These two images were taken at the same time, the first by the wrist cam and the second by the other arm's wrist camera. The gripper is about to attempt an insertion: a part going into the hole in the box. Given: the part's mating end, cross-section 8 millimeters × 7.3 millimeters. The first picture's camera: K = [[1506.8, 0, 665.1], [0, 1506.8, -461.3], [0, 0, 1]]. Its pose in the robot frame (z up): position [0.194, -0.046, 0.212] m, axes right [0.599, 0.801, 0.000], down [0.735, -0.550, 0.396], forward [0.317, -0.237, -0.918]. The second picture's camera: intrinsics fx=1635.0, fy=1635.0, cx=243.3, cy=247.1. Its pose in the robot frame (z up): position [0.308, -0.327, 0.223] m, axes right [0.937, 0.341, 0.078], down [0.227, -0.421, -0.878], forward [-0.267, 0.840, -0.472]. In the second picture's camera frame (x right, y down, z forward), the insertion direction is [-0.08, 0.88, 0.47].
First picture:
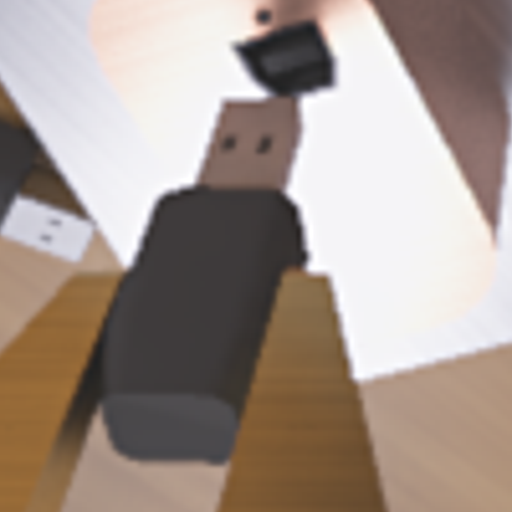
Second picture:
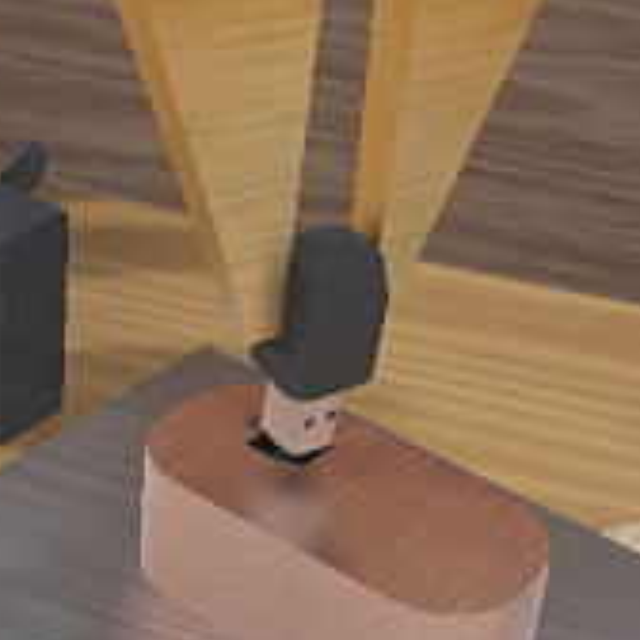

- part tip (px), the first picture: [267, 120]
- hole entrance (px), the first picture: [290, 64]
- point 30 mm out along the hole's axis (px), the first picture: [209, 317]
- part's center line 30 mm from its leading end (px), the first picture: [175, 418]
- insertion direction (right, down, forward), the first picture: [0.00, -0.40, 0.92]
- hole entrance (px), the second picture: [292, 442]
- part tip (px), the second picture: [299, 434]
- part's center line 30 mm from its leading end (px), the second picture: [331, 257]
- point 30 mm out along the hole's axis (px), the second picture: [313, 256]
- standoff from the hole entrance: 4.1 mm
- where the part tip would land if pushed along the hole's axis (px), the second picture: [296, 459]
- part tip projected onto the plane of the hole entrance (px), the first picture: [276, 90]
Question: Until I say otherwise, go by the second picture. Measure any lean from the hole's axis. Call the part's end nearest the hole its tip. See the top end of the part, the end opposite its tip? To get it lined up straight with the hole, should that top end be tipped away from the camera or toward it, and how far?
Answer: Away from the camera, 6.3 degrees.
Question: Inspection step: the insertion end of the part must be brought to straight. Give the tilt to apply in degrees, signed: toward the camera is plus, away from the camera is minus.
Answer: 6.3°
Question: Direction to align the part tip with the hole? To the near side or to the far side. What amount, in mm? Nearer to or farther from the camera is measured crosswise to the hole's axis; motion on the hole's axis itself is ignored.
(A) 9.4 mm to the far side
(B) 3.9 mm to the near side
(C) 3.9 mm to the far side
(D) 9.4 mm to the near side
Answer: C
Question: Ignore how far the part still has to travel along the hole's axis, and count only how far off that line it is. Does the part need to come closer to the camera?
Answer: No.
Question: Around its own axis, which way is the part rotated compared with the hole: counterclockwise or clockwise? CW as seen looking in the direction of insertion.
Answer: clockwise
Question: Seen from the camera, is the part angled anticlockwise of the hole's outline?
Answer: No
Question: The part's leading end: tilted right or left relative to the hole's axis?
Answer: left
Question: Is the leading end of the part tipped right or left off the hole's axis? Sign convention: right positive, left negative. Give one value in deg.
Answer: -3.0
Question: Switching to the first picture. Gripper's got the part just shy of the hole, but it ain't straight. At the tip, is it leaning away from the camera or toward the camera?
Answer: Toward
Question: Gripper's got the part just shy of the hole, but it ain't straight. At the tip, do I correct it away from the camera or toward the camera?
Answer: Away
